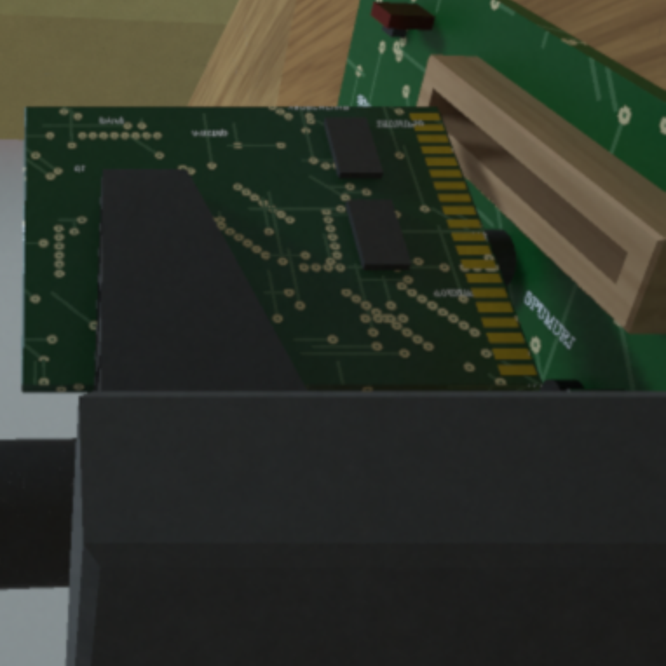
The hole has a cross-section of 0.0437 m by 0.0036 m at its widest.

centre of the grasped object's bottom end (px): (483, 233)
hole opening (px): (510, 171)
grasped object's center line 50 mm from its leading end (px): (43, 233)
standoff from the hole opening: 3.6 mm
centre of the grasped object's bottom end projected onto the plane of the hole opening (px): (512, 234)
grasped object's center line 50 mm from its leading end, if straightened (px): (47, 225)
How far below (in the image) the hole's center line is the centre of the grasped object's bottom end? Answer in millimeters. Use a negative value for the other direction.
7.2
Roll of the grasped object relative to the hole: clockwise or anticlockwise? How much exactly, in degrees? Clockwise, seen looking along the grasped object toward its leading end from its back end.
clockwise, 19.6°
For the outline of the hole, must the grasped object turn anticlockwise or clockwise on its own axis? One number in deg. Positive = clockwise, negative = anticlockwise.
-19.6
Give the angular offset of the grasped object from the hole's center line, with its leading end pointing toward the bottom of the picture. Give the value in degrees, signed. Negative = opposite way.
-1.3
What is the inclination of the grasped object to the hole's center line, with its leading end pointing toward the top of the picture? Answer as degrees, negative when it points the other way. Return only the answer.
1.3
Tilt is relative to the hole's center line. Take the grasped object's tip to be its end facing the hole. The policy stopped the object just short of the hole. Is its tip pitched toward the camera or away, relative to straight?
Its tip is pitched toward the camera.
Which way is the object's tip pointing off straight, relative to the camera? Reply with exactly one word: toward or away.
toward
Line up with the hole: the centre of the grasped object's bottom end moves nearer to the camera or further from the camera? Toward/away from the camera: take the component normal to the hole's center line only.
further
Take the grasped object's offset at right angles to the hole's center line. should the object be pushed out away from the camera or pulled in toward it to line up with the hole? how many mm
pushed out away from the camera, 0.7 mm
